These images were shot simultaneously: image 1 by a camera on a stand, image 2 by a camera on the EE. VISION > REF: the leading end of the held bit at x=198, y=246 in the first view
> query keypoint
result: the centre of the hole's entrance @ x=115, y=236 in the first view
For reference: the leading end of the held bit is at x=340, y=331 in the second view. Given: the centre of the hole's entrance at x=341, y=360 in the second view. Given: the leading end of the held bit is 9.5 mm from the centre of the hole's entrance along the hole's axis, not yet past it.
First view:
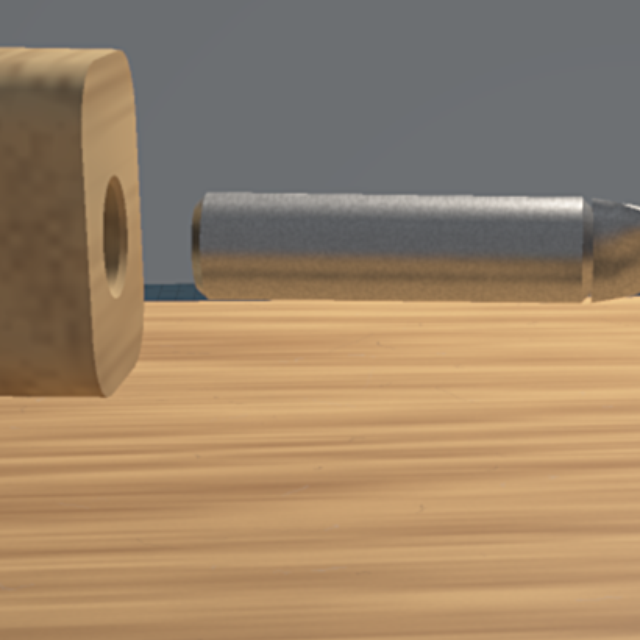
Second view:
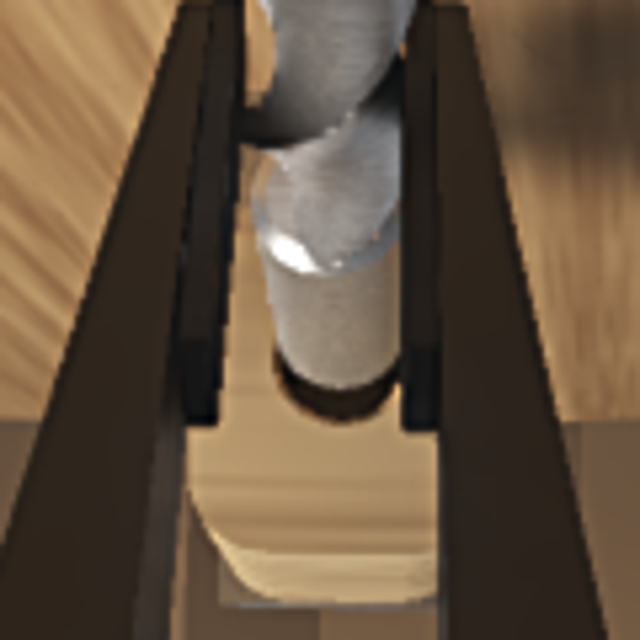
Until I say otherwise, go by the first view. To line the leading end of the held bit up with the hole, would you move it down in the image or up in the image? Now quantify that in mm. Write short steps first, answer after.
Leading end at x=198, y=246, hole at x=115, y=236
Gap along the axis ≈ 9.5 mm
Pushed straight in, it lands at x=115, y=244
Its miss has a component of 8.1 px down in the image
Scale that way ≈ 8.6 px/mm
Offset = 8.1 / 8.6 = 0.9 mm
Final answer: Up, 0.9 mm
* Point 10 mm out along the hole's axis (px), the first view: x=202, y=237
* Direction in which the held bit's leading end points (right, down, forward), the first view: [-1.00, -0.01, -0.05]
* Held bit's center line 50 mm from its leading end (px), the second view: x=329, y=179
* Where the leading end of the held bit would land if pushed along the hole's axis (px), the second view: x=342, y=351

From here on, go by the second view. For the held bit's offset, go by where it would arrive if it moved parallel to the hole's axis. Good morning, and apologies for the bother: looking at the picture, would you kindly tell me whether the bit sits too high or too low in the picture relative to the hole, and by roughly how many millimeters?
Too high, by 0.9 mm

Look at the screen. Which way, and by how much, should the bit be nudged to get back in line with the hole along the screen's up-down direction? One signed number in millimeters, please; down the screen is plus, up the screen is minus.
+0.9 mm
